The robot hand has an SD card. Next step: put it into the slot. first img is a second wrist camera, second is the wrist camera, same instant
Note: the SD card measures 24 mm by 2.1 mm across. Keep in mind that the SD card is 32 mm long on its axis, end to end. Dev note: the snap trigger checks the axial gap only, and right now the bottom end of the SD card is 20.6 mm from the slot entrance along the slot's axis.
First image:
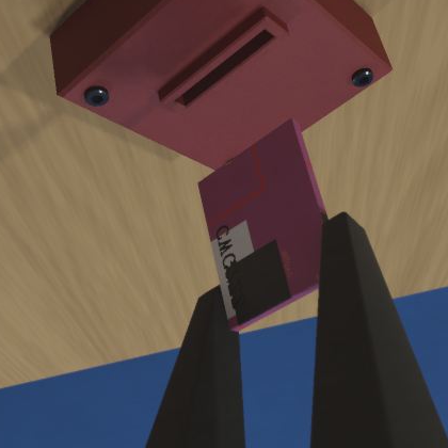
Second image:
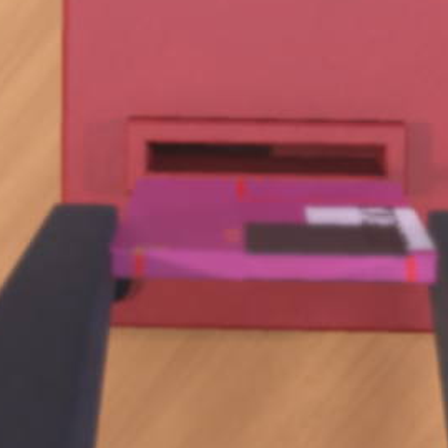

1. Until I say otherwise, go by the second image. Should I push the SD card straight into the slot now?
Yes. It's lined up and straight, so push it straight in.
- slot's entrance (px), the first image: [223, 70]
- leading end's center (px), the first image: [245, 152]
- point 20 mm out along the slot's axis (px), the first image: [244, 149]
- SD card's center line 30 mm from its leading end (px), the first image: [282, 293]
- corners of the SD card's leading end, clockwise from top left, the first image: [197, 182], [291, 116], [298, 121], [204, 185]
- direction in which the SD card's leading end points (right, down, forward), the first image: [-0.23, -0.87, 0.44]
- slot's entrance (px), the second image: [265, 159]
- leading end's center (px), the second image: [267, 191]
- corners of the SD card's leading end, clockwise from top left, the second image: [138, 177], [397, 182], [397, 204], [137, 200]
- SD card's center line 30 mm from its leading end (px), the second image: [272, 261]
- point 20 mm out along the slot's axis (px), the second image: [267, 193]
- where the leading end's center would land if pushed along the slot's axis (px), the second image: [265, 156]
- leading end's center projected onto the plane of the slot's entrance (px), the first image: [224, 71]
